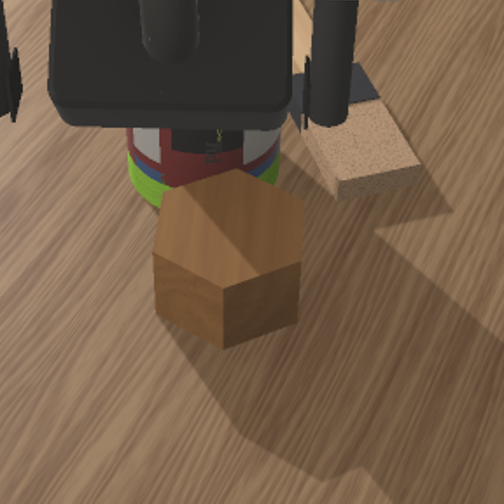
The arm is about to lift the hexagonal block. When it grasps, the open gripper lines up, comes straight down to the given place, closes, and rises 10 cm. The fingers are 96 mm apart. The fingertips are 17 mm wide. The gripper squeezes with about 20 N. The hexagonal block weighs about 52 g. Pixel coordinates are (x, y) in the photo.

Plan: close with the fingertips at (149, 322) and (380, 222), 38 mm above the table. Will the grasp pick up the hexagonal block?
No.
